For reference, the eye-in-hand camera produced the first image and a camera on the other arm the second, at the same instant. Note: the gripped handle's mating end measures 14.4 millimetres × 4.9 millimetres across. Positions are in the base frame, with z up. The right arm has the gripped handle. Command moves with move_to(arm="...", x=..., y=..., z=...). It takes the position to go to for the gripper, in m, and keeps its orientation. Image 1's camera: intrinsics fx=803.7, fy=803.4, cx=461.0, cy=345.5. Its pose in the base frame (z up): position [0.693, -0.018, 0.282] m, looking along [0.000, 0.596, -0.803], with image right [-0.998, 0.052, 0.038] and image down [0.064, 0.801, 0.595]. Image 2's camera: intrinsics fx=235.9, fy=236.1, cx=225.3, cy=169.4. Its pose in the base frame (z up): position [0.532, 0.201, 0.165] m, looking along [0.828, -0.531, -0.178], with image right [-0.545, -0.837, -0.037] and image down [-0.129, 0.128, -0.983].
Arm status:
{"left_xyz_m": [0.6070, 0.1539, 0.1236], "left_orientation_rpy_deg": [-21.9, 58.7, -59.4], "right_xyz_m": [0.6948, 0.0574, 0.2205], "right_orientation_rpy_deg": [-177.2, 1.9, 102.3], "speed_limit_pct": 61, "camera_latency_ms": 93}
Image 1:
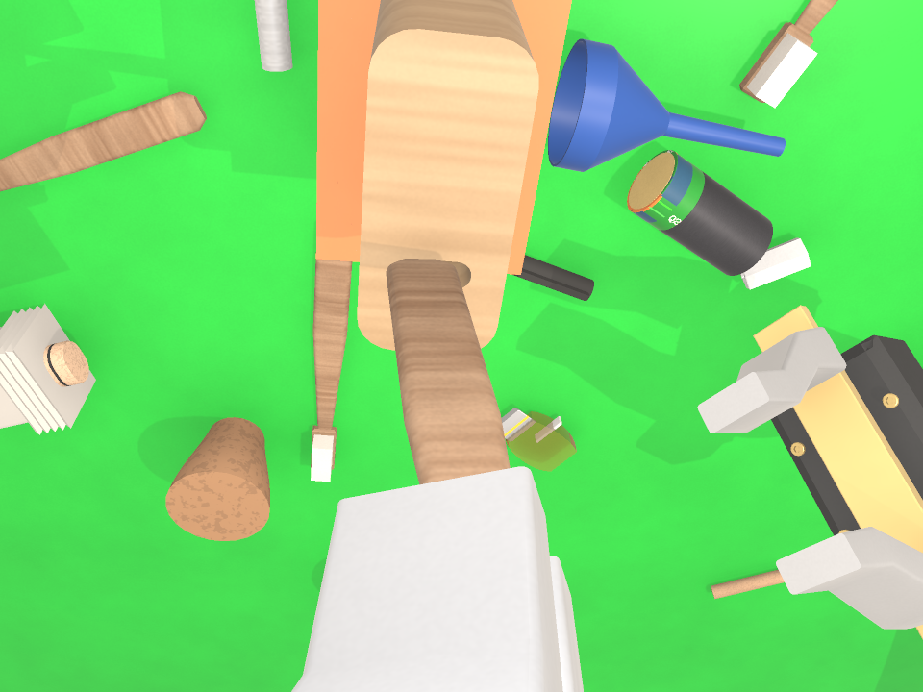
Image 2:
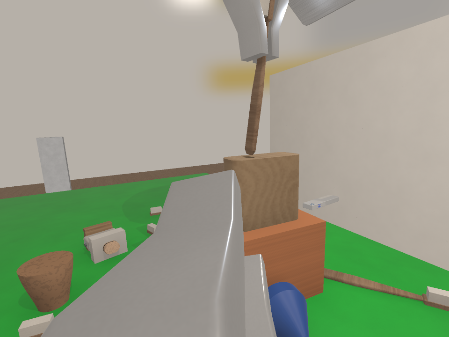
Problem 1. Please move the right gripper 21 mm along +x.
move_to(arm="right", x=0.7158, y=0.0574, z=0.2205)
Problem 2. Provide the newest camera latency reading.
93 ms
